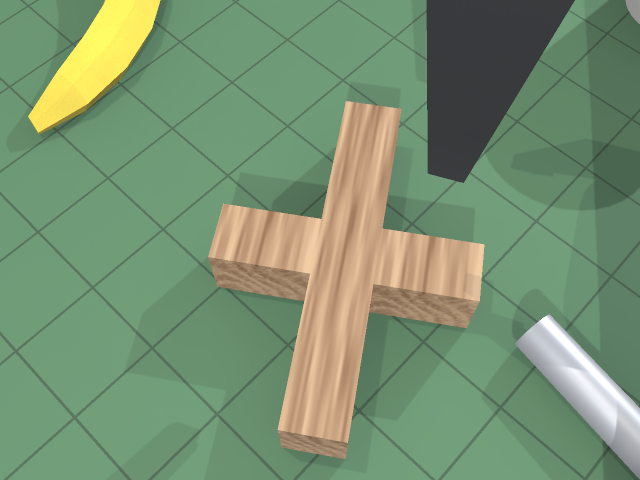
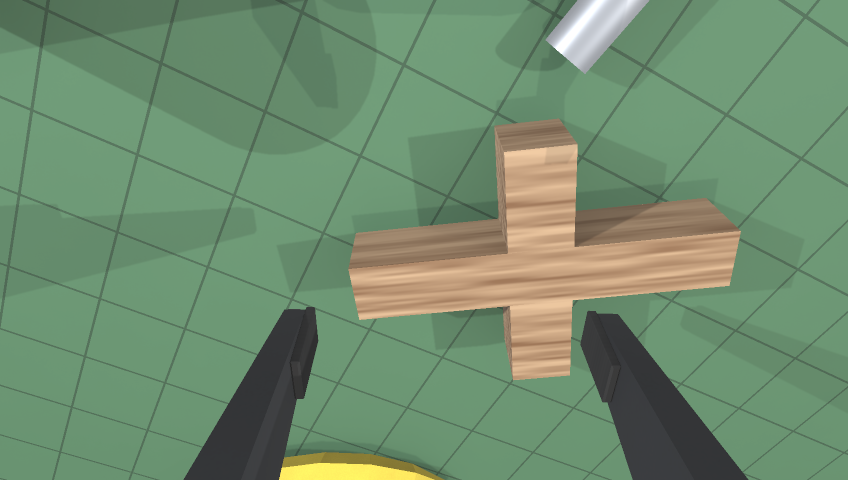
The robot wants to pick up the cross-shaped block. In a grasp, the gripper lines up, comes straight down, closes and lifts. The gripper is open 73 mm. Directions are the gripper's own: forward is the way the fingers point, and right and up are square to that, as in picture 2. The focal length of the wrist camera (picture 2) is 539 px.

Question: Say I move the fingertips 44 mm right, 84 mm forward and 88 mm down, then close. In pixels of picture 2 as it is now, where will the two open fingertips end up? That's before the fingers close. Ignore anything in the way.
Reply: (450, 356) and (598, 358)

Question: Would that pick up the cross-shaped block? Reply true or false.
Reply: true
